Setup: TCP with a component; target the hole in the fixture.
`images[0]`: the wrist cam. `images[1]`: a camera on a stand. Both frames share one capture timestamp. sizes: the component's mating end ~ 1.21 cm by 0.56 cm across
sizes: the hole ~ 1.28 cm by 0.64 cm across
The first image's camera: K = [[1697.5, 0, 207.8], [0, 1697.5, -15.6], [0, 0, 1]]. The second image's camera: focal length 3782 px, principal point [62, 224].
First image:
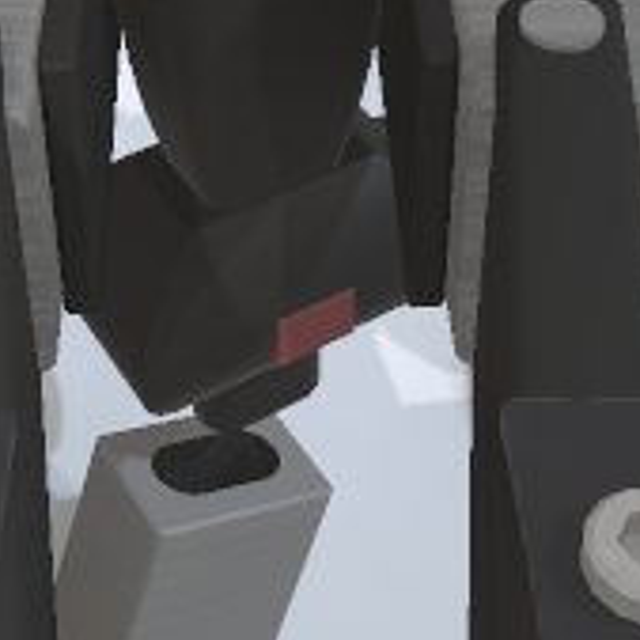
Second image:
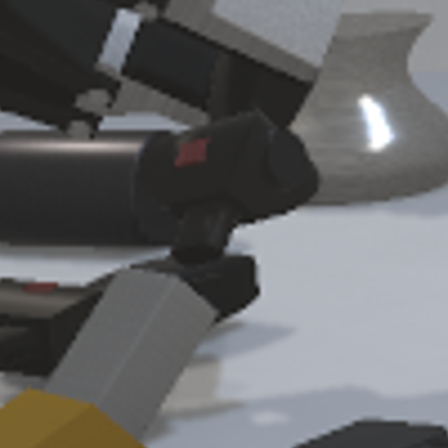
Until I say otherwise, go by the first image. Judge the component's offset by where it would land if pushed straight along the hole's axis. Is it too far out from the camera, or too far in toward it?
Too far out from the camera, 1.2 mm.

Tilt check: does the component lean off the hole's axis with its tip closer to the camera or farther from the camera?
Farther

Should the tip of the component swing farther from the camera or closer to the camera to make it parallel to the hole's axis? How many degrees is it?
13° closer

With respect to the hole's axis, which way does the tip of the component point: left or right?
Right

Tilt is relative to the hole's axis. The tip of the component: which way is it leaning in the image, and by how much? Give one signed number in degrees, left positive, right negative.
-13°

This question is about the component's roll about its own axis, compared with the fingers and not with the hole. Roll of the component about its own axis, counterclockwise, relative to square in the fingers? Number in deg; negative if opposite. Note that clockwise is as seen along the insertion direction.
30

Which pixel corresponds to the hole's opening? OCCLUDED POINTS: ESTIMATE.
[216, 461]

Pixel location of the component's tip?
[257, 394]

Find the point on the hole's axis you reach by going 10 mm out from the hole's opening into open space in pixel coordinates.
[245, 375]

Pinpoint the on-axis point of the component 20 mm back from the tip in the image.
[252, 228]

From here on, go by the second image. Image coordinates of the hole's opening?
[170, 288]

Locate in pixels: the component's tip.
[196, 255]

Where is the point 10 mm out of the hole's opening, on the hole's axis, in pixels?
[198, 244]

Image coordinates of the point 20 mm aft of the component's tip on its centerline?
[229, 168]

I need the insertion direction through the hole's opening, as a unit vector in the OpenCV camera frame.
[-0.52, 0.82, -0.24]

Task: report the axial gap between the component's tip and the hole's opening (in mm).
7.6

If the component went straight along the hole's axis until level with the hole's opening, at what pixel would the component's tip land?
[175, 289]

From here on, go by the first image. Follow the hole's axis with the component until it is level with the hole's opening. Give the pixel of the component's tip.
[234, 458]

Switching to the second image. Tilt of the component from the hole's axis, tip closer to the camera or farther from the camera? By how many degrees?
16° closer

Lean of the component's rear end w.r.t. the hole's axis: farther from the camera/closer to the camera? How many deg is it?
16° farther
